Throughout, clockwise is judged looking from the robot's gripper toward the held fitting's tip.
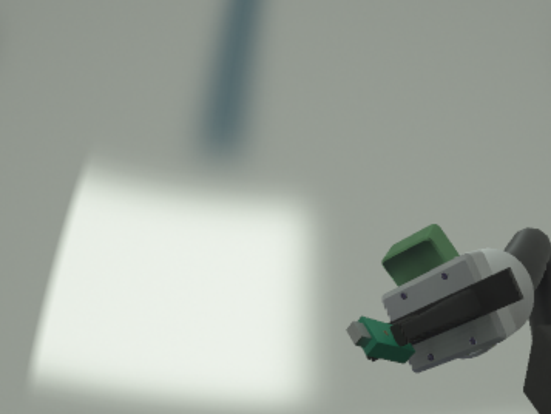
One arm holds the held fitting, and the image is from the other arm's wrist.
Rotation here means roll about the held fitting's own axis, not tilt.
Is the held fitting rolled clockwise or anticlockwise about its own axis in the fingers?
clockwise
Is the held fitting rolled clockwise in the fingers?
yes
